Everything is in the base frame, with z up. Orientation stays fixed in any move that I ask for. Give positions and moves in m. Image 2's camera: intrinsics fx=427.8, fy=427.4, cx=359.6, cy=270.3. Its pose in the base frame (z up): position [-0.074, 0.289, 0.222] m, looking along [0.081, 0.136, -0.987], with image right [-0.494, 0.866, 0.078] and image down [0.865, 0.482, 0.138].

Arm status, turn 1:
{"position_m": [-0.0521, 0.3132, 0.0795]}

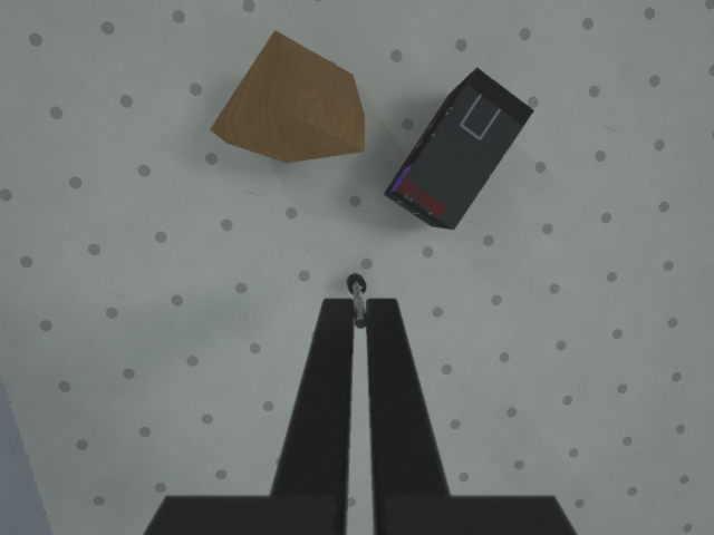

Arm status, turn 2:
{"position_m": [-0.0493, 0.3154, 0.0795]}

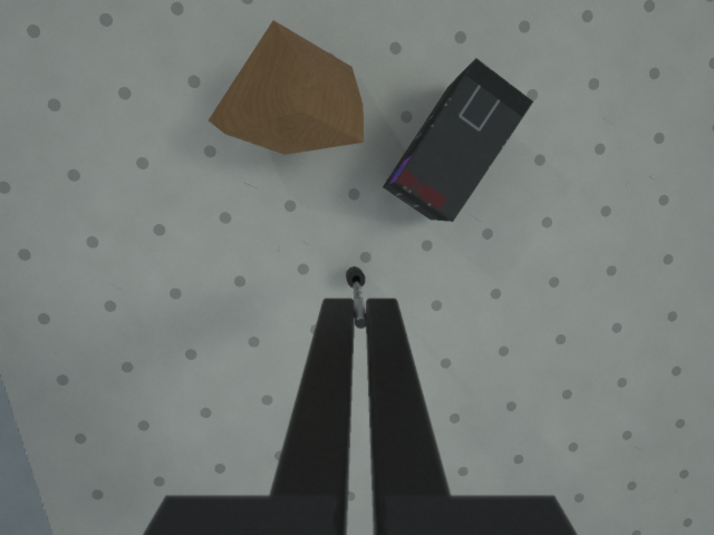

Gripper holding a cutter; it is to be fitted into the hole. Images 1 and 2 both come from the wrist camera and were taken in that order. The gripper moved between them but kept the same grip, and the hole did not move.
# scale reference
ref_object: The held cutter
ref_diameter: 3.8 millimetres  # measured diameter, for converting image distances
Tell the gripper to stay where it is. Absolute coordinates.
[-0.0493, 0.3154, 0.0795]
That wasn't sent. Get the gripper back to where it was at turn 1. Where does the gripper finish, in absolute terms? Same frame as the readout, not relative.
[-0.0521, 0.3132, 0.0795]
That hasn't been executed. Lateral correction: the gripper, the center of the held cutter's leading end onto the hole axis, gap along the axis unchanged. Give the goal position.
[-0.0483, 0.3178, 0.0795]
